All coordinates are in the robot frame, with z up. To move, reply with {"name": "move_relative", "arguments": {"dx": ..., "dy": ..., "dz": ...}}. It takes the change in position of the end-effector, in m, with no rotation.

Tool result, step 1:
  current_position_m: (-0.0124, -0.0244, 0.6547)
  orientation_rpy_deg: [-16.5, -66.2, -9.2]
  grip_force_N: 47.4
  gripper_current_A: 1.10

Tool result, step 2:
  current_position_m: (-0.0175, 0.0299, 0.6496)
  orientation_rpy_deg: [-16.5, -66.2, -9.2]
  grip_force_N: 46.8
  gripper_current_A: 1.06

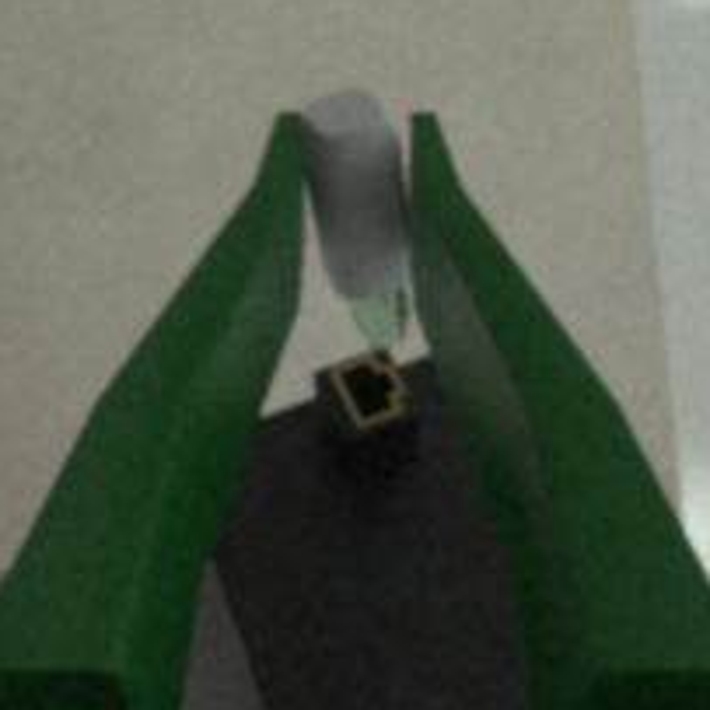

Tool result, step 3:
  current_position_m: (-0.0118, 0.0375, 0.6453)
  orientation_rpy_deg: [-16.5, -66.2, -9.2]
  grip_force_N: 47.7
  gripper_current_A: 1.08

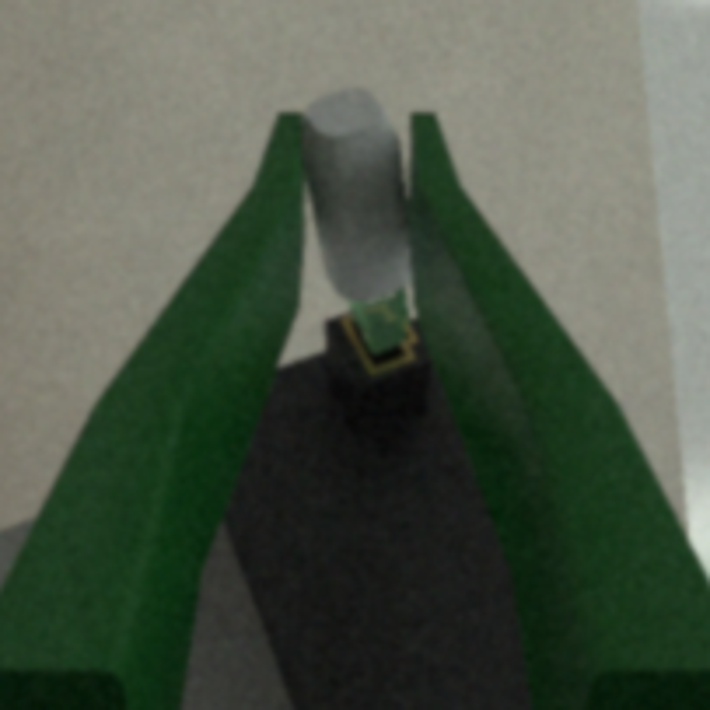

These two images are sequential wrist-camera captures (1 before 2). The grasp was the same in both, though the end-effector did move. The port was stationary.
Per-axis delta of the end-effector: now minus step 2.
(0.0057, 0.0076, -0.0043)
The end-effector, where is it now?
(-0.0118, 0.0375, 0.6453)
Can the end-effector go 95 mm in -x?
{"name": "move_relative", "arguments": {"dx": -0.0950, "dy": 0.0000, "dz": 0.0000}}
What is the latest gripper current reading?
1.08 A
